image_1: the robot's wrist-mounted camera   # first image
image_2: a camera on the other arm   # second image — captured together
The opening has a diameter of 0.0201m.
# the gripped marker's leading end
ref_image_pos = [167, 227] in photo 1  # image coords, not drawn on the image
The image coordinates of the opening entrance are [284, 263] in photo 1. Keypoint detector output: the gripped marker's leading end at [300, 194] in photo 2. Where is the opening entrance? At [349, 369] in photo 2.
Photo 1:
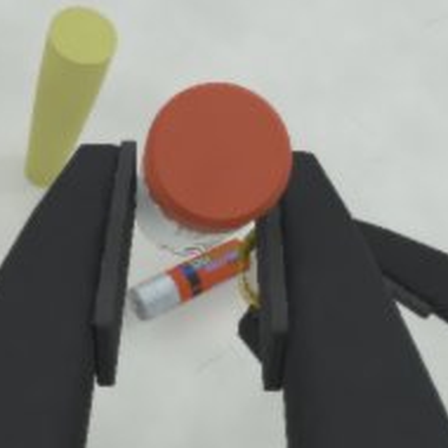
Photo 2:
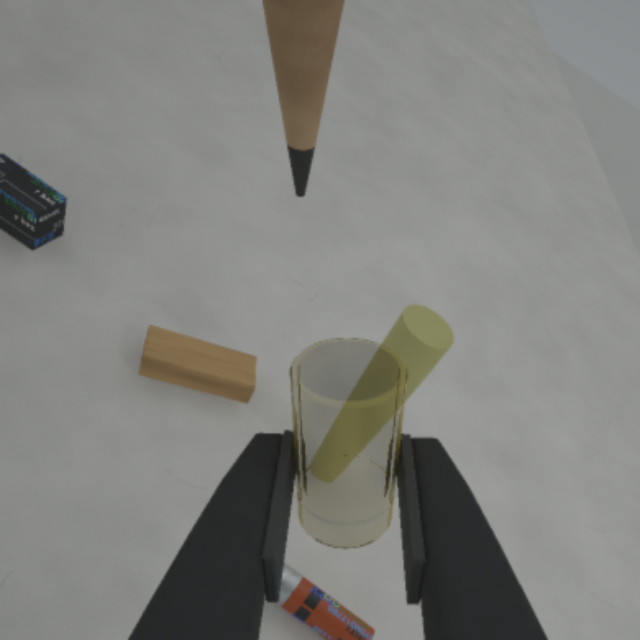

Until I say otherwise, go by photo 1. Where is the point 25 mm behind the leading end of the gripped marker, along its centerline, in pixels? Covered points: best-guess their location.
[177, 213]
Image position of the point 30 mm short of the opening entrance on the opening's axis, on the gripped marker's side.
[290, 249]
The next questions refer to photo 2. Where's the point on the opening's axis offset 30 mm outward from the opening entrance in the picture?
[353, 212]
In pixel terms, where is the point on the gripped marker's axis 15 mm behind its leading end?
[301, 111]
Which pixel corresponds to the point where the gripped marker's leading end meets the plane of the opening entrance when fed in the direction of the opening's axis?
[304, 302]
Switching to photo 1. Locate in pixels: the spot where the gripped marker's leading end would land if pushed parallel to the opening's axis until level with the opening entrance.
[176, 240]
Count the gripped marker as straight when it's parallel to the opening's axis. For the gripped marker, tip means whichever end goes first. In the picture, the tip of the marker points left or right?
left
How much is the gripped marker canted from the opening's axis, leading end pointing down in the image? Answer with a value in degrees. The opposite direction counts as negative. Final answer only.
-2
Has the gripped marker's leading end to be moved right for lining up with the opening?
yes
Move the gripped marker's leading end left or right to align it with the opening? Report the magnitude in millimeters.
26.2 mm right
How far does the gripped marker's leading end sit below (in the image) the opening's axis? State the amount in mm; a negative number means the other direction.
-5.8
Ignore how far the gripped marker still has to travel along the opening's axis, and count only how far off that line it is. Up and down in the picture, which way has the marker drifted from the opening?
Up
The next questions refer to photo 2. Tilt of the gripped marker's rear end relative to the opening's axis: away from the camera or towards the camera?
towards
